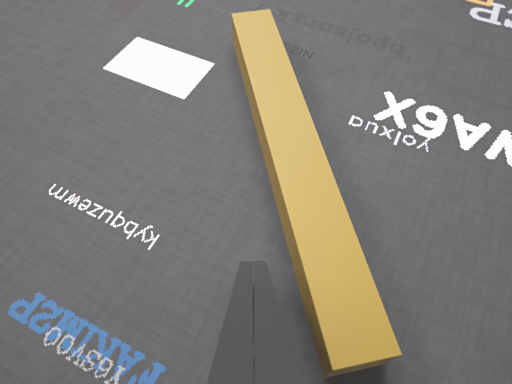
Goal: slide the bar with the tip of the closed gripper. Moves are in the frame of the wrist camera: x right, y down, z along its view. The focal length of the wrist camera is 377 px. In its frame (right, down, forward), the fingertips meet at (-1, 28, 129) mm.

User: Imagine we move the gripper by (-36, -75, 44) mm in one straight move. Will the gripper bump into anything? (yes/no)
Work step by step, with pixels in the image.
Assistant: Path of the gripper's tip: (253, 272) to (175, 87)
Height above the table: 5 mm to 9 mm
Nothing is in the way.
Answer: no
